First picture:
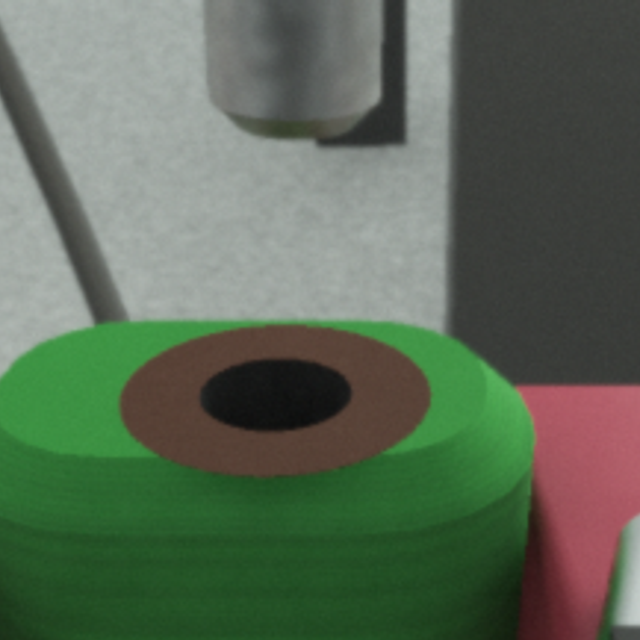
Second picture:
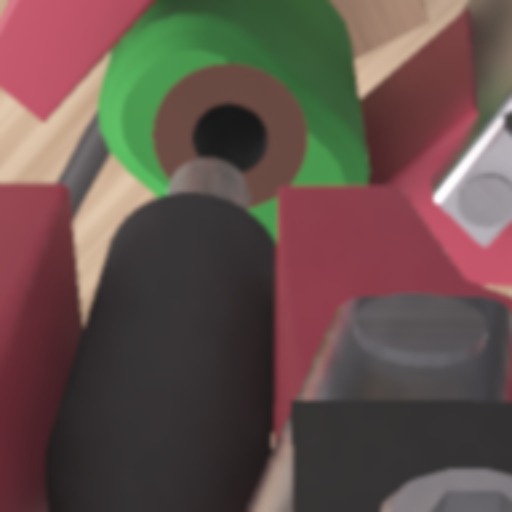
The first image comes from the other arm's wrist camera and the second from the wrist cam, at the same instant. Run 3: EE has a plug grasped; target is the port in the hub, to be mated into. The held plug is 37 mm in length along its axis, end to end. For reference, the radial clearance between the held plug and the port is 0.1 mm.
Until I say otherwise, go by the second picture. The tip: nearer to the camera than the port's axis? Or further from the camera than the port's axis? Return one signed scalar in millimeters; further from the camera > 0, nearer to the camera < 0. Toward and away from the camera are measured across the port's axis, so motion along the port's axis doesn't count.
-0.5

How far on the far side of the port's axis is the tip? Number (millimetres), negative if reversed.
-0.5

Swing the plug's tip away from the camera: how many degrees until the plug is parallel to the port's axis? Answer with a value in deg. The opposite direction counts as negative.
0

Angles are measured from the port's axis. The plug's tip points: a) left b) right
b

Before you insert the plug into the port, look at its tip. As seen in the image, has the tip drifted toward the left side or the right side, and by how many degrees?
The right side, 2 degrees
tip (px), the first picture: (294, 122)
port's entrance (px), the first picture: (275, 394)
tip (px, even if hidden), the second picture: (210, 190)
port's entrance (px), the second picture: (230, 139)
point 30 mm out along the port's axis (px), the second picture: (210, 371)
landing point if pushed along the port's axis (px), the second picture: (216, 132)
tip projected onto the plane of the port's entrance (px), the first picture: (306, 390)

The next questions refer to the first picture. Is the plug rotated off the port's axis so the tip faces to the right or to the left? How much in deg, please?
left, 2°
